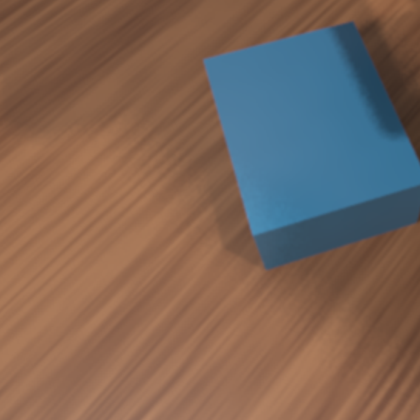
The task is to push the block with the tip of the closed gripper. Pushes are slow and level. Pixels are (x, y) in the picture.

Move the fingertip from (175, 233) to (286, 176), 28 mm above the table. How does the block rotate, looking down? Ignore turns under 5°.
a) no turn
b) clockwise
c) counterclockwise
c
